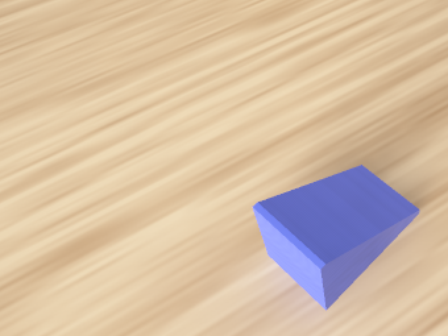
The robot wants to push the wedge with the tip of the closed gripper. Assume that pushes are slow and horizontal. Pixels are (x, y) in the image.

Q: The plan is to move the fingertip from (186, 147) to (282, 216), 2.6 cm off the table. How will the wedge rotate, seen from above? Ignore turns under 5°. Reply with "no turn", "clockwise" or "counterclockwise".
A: counterclockwise
